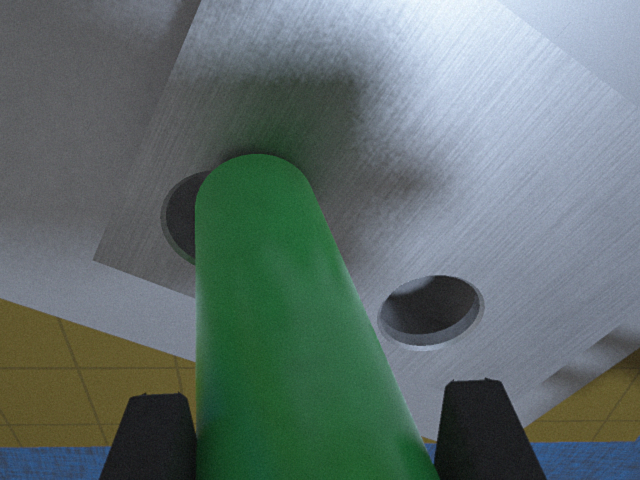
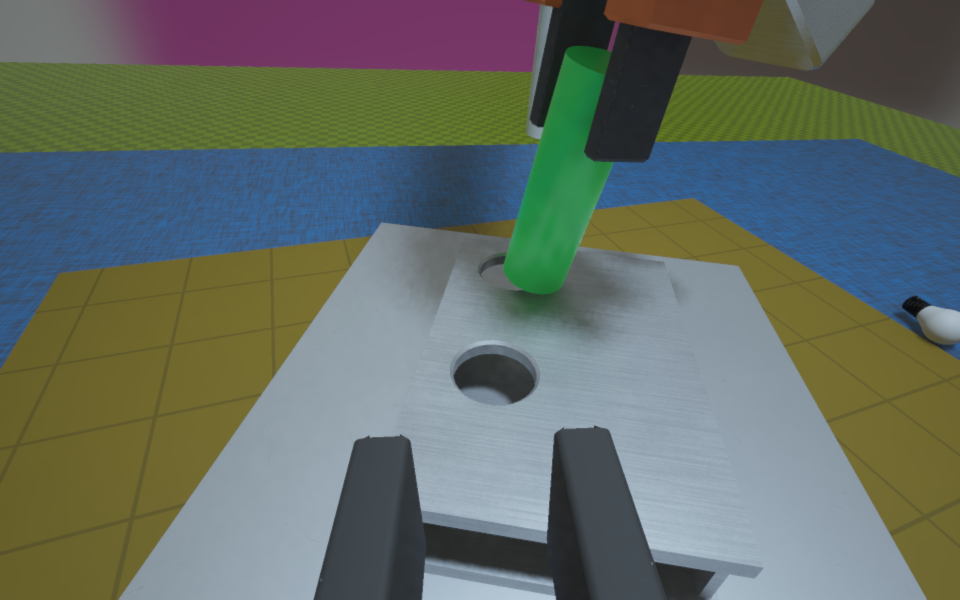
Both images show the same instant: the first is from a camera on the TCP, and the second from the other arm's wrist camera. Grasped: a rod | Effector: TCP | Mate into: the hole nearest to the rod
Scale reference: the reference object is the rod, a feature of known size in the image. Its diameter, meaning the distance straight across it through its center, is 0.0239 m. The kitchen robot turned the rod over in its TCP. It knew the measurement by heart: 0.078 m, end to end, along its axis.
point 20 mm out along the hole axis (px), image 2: (517, 225)
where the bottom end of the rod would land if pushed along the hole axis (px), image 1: (256, 203)
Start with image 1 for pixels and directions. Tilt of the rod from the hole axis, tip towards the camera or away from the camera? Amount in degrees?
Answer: 6° away
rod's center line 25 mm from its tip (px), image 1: (272, 284)
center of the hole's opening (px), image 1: (225, 225)
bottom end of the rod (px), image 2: (533, 272)
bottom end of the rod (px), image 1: (256, 209)
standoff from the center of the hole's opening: 2.4 mm
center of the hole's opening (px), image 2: (512, 270)
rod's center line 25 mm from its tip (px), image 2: (552, 219)
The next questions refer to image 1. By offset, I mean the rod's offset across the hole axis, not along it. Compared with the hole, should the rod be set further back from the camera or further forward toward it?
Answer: Further back
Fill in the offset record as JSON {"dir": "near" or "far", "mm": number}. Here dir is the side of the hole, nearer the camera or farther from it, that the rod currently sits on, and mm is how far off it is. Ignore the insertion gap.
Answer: {"dir": "near", "mm": 7.0}
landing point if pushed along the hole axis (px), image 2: (533, 277)
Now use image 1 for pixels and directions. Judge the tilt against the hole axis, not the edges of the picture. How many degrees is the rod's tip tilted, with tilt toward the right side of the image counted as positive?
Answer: -9°
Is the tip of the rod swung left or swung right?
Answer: It's swung left.
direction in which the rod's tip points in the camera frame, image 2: [-0.19, 0.72, 0.67]
